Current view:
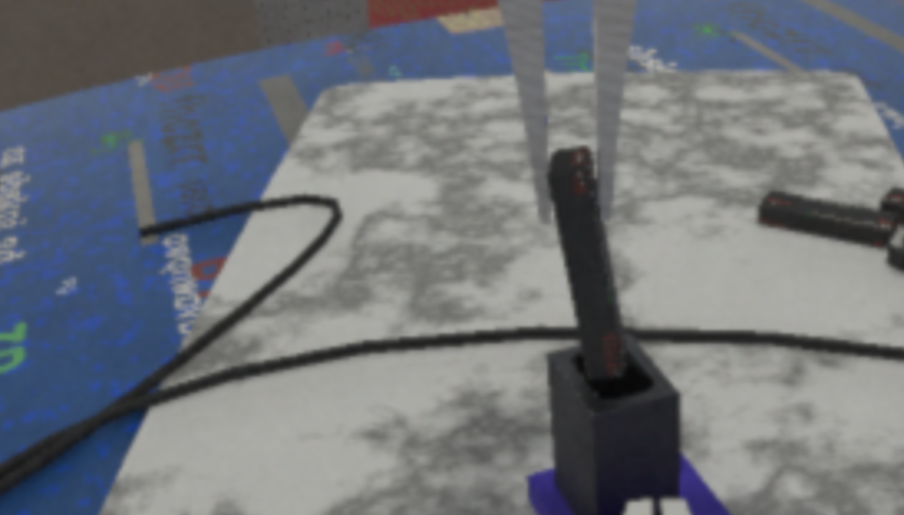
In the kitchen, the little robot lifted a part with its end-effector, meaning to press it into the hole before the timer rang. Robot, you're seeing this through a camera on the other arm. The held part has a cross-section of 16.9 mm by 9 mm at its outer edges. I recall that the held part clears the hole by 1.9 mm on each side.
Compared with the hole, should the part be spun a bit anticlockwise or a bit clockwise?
anticlockwise
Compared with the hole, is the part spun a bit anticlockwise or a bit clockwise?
clockwise
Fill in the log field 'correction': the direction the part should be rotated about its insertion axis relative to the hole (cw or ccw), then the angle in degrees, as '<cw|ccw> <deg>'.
ccw 24
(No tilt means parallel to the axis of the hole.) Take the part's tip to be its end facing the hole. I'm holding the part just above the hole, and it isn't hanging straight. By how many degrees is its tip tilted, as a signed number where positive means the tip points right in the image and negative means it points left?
8°
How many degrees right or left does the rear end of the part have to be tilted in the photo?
8° right.
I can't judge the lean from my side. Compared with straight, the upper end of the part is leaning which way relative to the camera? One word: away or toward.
away
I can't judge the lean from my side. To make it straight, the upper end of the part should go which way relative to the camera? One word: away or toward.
toward
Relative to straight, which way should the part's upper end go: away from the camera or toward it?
Its upper end should go toward the camera.
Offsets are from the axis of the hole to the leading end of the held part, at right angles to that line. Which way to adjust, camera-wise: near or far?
Near.
